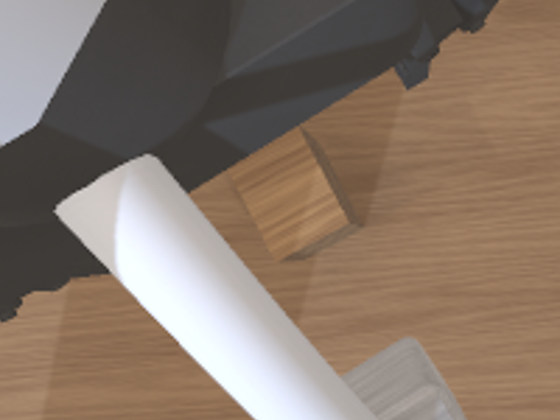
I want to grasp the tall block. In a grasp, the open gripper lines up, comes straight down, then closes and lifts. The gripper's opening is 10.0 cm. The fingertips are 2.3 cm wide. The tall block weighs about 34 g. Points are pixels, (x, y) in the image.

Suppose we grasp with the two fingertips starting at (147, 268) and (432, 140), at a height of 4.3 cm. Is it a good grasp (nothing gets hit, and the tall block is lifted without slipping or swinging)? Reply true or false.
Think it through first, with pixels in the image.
Way in: clear.
The fingers overlap it by 2.5 cm from their tips.
Width at the pads: 2.4 cm
Once gripped, the pads press on it head-on.
Weight: about 34 g
Center of mass: (300, 197), 0.2 cm horizontally from the middle of where it's gripped
The pads can hold that.
Answer: true
